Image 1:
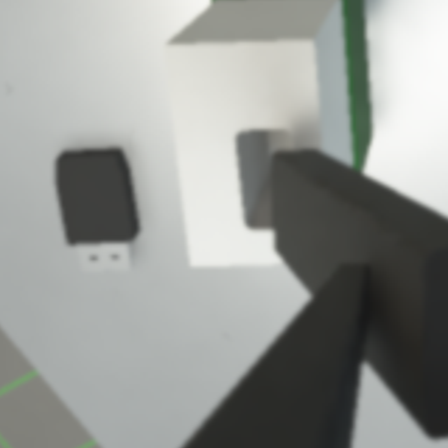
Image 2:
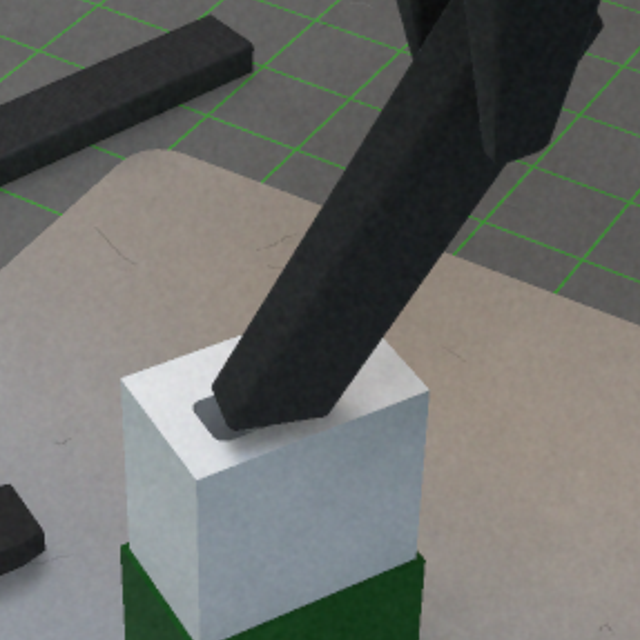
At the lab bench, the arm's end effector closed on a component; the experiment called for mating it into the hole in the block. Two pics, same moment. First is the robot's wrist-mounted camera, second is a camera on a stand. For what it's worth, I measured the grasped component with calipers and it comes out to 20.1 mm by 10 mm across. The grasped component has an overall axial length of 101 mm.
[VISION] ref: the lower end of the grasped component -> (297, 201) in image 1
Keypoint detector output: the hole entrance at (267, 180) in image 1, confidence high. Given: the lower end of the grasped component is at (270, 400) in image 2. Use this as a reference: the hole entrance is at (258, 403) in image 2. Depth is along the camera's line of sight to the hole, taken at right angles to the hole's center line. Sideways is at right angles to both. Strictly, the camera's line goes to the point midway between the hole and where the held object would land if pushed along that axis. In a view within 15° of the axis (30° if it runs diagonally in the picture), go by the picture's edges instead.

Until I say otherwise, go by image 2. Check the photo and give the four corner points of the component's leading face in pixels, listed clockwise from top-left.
(207, 383), (309, 368), (331, 416), (228, 433)

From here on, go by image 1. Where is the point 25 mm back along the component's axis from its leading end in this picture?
(323, 222)

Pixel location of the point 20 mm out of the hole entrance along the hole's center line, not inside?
(247, 220)

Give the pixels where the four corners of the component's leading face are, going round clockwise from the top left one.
(270, 150), (322, 148), (323, 250), (272, 254)

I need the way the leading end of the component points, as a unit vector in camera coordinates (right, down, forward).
[-0.33, -0.07, 0.94]

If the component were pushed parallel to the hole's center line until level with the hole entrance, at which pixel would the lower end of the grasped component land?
(303, 186)

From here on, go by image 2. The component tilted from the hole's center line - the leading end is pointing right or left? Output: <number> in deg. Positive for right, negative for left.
-20.2

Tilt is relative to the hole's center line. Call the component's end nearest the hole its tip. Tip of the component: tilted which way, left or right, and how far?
20.2° to the left

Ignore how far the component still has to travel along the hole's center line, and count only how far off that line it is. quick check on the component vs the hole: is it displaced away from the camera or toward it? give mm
toward the camera, 6.9 mm

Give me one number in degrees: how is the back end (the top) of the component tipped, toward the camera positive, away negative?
+11.8°

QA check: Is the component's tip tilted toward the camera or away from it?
The tip is tilted 11.8° away from the camera.

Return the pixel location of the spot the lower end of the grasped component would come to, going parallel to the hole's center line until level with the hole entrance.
(269, 431)

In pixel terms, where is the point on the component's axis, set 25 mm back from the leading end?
(324, 318)

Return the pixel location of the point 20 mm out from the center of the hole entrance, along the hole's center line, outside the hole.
(258, 318)

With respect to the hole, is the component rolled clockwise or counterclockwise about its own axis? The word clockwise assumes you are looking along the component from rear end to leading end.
Clockwise

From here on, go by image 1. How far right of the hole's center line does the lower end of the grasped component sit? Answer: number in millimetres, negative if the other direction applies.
6.9
